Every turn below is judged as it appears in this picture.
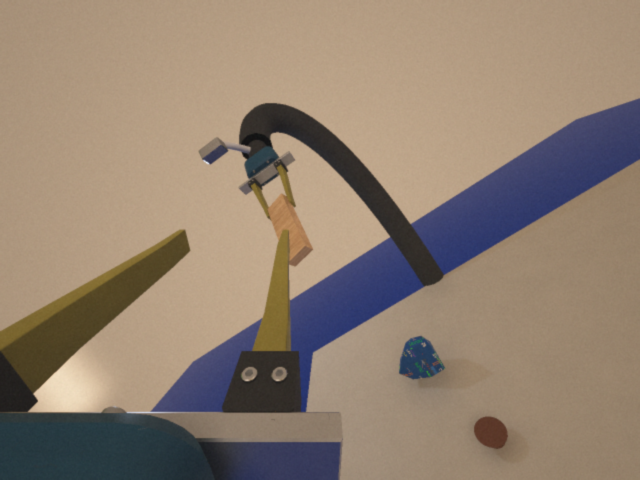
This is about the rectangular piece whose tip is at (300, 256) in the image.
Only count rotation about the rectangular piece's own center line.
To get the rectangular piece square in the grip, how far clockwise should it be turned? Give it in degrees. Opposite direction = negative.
+16
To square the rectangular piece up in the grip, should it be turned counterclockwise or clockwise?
Clockwise
